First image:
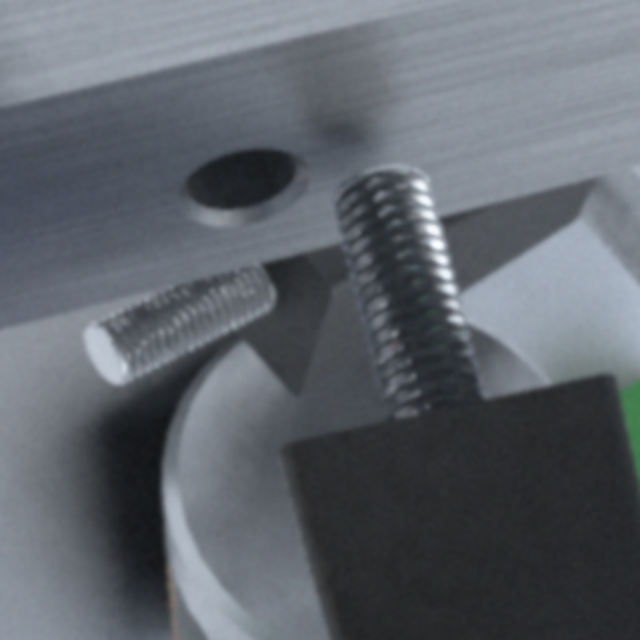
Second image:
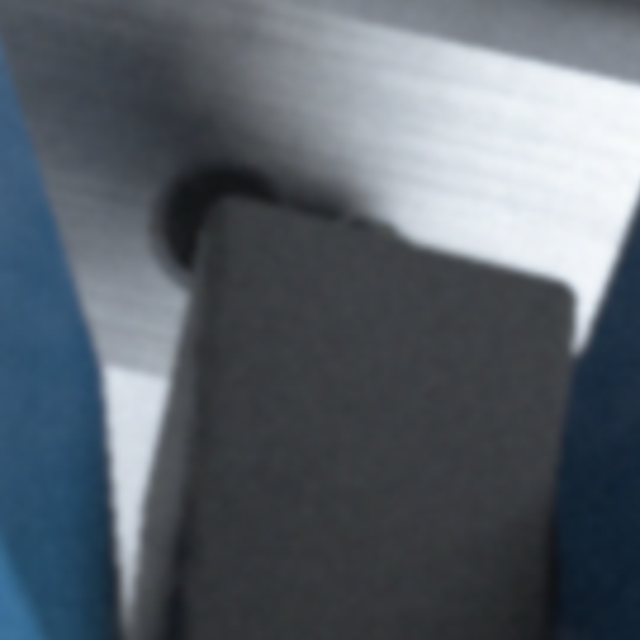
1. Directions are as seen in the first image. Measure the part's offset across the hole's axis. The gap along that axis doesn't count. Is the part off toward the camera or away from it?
toward
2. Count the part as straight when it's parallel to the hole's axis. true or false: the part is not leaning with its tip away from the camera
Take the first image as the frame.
true
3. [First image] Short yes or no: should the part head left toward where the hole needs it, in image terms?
Yes
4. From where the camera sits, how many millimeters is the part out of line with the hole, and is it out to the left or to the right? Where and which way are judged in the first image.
10.1 mm, to the right
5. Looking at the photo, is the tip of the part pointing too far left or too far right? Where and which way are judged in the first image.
It's pointing too far right.
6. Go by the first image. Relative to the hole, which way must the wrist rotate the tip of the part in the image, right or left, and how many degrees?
Left, 4 degrees
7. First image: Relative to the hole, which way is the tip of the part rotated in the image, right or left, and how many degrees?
Right, 4 degrees
